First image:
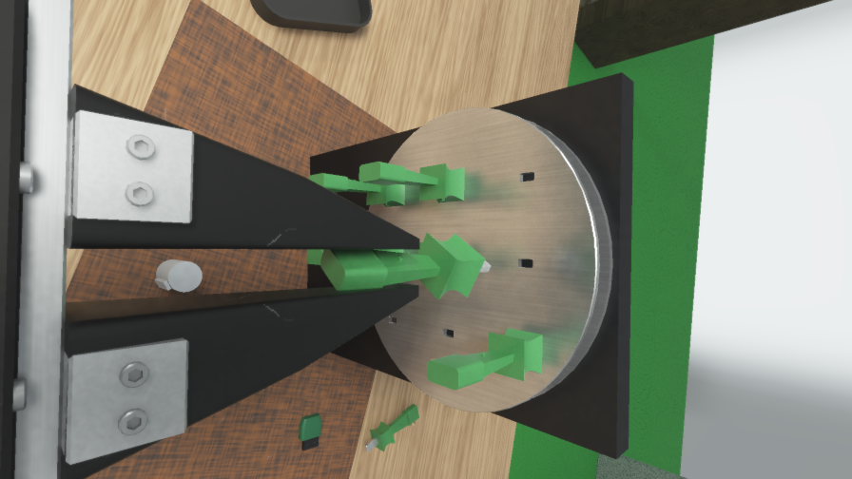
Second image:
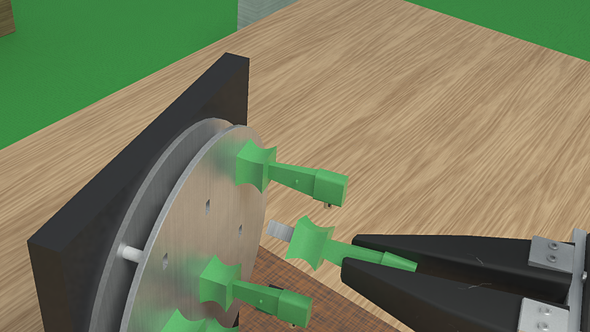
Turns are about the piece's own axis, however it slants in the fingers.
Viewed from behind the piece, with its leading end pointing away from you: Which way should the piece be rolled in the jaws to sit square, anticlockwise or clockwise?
Anticlockwise

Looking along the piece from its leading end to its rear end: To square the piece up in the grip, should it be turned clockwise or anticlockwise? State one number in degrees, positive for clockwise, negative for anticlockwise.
30.4

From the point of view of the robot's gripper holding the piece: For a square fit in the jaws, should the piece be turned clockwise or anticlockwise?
Anticlockwise
